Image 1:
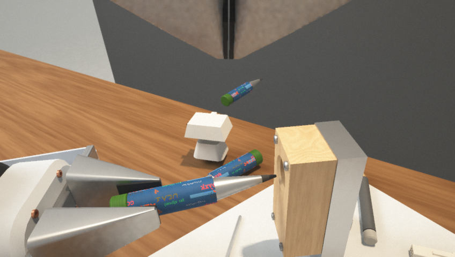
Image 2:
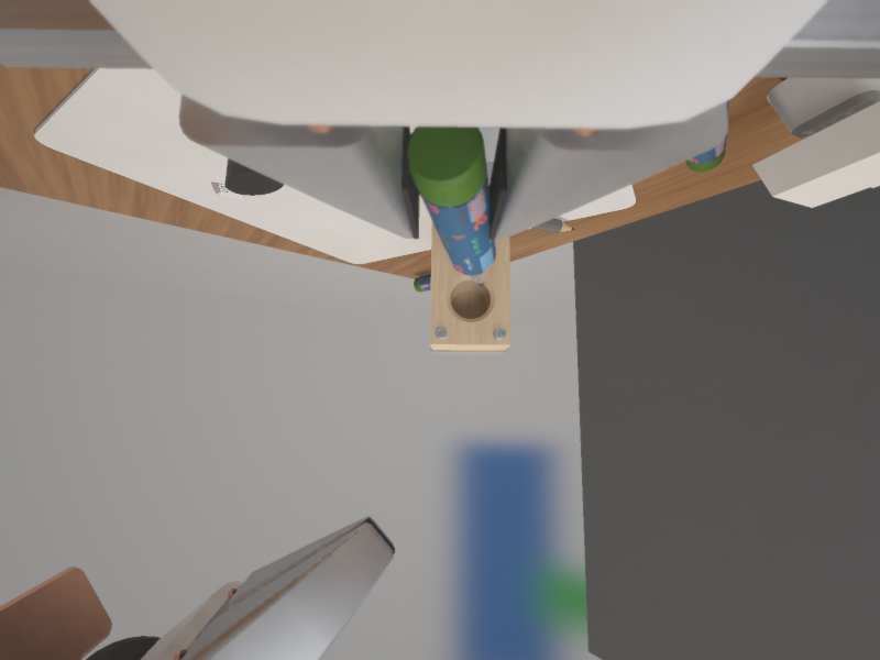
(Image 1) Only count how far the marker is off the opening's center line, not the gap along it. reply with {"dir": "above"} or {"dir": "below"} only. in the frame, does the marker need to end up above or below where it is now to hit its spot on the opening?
{"dir": "above"}

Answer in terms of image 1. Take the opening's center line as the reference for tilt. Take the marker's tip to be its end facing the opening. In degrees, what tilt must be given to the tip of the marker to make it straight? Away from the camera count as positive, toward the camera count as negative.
-5.9°

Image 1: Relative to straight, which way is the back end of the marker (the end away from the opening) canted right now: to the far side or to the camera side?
Camera side

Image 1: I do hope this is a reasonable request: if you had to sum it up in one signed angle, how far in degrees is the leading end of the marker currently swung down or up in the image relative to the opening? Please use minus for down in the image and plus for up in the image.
+6.4°

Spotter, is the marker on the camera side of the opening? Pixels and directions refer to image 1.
No

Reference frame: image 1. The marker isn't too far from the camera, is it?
Yes, it is.
